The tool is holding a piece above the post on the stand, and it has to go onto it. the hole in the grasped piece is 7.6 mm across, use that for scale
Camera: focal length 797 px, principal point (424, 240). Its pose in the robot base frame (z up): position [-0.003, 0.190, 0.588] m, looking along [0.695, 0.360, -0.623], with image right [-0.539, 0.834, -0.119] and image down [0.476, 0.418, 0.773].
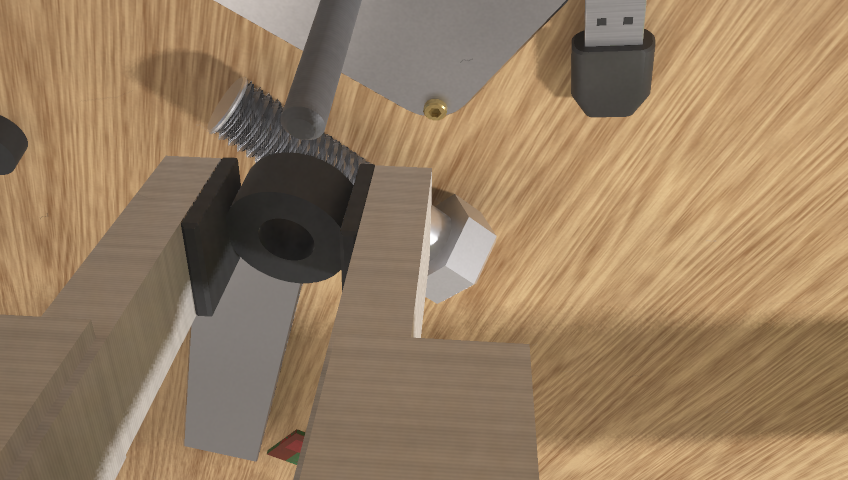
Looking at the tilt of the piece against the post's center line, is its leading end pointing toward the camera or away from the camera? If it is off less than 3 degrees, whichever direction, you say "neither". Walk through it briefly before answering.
If it were straight, the piece would be seen about 50° from end-on
It's seen about 45° from end-on
Its back end leans 50 - 45 = 5° toward the camera, so its leading end points away from the camera
Answer: Away
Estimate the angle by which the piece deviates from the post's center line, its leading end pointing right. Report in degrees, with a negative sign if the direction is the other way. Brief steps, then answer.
Leading end at (303, 198)
10 mm back along its center line: (282, 249)
If it were straight, that would be at (287, 255)
The difference has a component of 6.6 px left
At about 7.76 px/mm, that's 6.6 / 7.76 = 0.9 mm
Its back end leans asin(0.9 / 10) = 5° that way, so its leading end points right
Answer: 5
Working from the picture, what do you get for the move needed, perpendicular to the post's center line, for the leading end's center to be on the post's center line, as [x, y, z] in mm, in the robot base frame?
[1.8, -2.8, 0.0]
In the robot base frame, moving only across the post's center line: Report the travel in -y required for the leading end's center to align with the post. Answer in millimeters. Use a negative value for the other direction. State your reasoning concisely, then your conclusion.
Move right ≈ -3.2 mm, along [-0.25, 0.97, 0.00]
Move away from the camera ≈ 1.0 mm, along [0.97, 0.25, 0.00]
y: -3.2 × 0.97 + 1.0 × 0.25 = -2.9 mm
Answer: 2.9
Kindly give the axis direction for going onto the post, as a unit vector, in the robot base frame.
[0.00, 0.00, -1.00]
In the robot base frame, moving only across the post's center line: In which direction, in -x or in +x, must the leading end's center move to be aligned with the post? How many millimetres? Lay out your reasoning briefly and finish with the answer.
Move right ≈ -3.2 mm, along [-0.25, 0.97, 0.00]
Move away from the camera ≈ 1.0 mm, along [0.97, 0.25, 0.00]
x: -3.2 × -0.25 + 1.0 × 0.97 = 1.8 mm
Answer: 1.8 mm +x
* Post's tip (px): (300, 129)
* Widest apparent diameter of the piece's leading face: 121 px
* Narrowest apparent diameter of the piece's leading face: 84 px
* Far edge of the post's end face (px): (298, 138)
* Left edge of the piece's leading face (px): (246, 177)
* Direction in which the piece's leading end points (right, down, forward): [0.17, -0.69, 0.70]
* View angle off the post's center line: 46 degrees
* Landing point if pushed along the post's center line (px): (323, 131)
